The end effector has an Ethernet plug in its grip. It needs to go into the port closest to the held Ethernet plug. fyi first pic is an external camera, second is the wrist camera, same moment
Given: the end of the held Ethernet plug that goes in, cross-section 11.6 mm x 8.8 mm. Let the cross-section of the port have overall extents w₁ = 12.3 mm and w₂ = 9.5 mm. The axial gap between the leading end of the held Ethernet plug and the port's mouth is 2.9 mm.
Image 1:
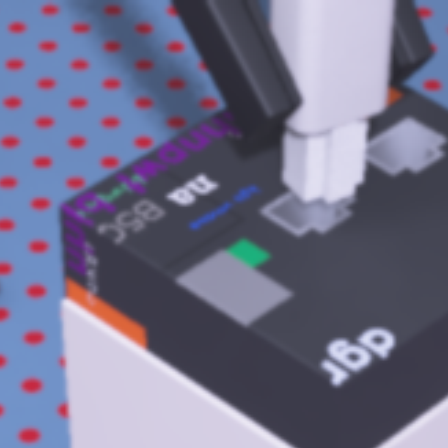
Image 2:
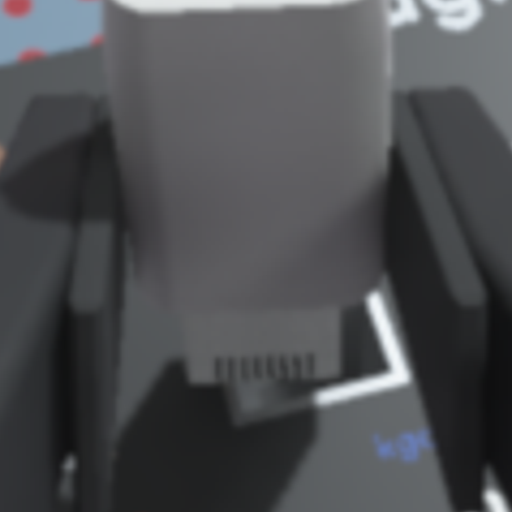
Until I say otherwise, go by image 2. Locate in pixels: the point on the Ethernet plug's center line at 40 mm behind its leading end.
[246, 24]

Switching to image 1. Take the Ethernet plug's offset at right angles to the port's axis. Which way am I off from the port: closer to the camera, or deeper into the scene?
Deeper into the scene.

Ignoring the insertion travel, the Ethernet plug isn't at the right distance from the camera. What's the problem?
It's too far from the camera.

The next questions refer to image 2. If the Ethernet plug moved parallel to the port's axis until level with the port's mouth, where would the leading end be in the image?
[263, 361]

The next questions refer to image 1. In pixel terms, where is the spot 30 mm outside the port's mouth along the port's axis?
[312, 50]

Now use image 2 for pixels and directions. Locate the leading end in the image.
[263, 342]

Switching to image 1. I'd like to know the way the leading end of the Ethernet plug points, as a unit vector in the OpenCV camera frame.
[-0.07, 0.65, 0.76]

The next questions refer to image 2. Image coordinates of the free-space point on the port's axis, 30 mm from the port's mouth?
[311, 130]

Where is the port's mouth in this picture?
[305, 352]

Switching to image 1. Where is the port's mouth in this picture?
[308, 205]

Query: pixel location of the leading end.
[323, 182]

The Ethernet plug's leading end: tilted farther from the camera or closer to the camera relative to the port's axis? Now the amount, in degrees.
closer, 1°

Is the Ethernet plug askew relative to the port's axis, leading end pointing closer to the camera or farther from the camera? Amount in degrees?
closer, 1°

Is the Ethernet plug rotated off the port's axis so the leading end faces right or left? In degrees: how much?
left, 1°

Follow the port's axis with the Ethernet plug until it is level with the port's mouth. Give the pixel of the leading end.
[322, 196]

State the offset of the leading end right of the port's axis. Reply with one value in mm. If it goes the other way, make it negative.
2

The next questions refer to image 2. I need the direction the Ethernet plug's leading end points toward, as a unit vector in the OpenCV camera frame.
[0.05, 0.71, 0.70]

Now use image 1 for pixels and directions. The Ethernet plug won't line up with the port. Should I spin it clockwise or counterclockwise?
Spin it 14° counterclockwise.

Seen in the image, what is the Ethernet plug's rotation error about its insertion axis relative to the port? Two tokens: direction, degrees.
clockwise 14
